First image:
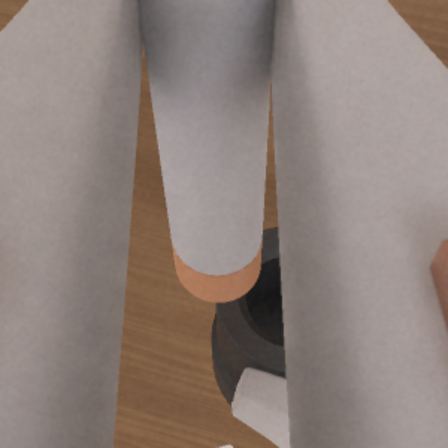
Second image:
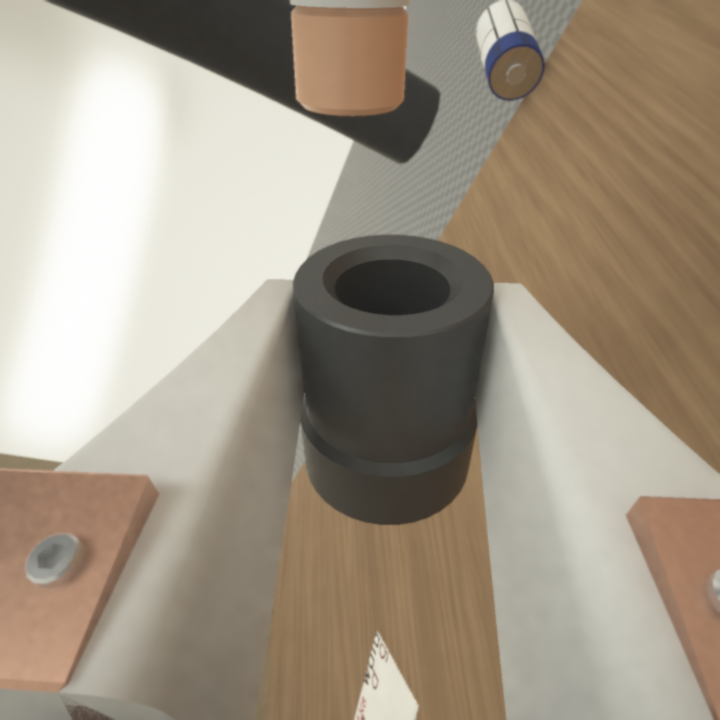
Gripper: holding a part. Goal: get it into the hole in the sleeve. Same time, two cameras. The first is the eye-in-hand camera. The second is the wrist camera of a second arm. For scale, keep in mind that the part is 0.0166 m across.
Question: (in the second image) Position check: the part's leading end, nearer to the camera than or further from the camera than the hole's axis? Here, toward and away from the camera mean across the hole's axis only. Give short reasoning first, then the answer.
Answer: The second image: leading end at [350, 105], hole at [392, 276]
The first image: leading end at [217, 262], hole at [289, 294]
Let g be the gap along the axis, d the offset away from the second image's camera, and s the offset to the right in the second image
s ≈ -6.9 mm
In the second image it looks 26.4 mm out along the axis: 0.87 g + 0.49 d + 0.02 s = 26.4
In the first image it looks -14.5 mm across the axis (right is positive): -1.0 d + 0.05 s = -14.5
Solving: g = 22.5 mm, d = 14.2 mm
Answer: further
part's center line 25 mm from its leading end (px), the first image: [215, 197]
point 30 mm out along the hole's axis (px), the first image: [299, 232]
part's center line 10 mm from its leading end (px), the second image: [350, 28]
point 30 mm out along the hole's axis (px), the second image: [399, 64]
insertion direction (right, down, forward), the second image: [0.01, 0.78, 0.63]
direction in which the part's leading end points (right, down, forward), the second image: [-0.01, 0.79, 0.62]
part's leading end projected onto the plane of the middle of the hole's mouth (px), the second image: [353, 238]
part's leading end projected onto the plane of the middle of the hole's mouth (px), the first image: [219, 306]

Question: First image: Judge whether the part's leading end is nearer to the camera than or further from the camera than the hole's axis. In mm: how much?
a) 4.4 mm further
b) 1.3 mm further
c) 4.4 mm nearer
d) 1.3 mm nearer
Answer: c
